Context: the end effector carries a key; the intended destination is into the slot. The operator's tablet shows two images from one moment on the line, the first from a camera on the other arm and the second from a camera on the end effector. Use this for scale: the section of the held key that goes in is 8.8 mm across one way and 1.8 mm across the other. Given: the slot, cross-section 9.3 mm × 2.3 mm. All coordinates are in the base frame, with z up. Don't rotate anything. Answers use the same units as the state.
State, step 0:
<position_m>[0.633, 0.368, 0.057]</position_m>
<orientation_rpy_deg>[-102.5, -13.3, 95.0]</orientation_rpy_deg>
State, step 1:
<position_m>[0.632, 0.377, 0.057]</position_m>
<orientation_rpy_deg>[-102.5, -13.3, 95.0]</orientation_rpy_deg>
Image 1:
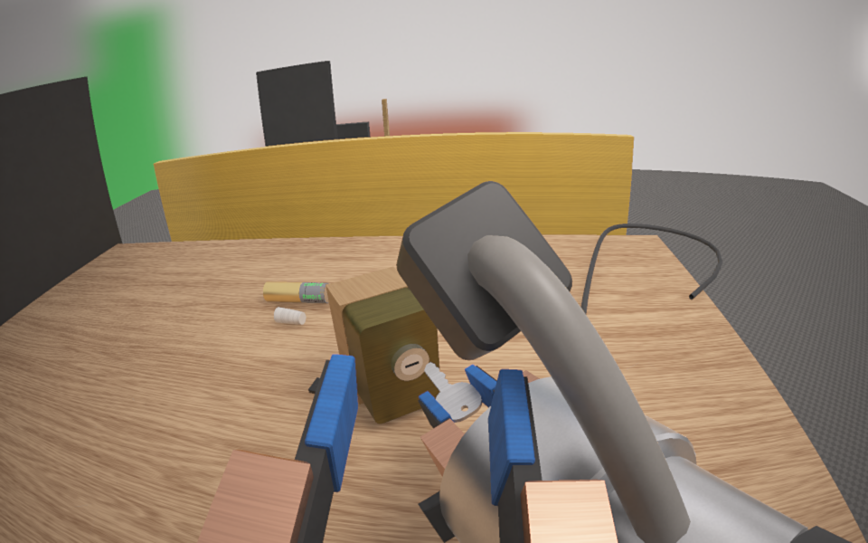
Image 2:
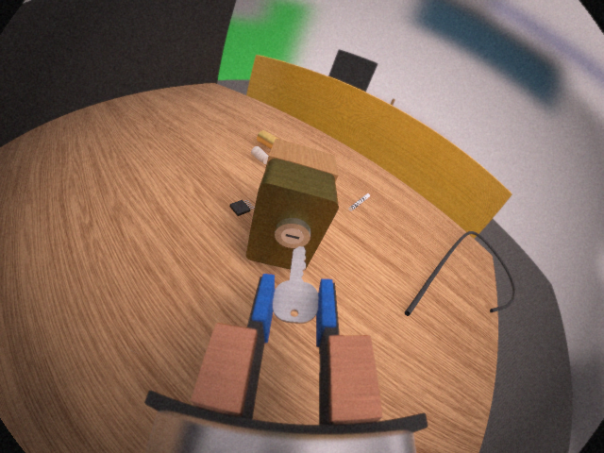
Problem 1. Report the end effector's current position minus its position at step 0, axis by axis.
[-0.001, 0.009, 0.000]
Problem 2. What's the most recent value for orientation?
[-102.5, -13.3, 95.0]
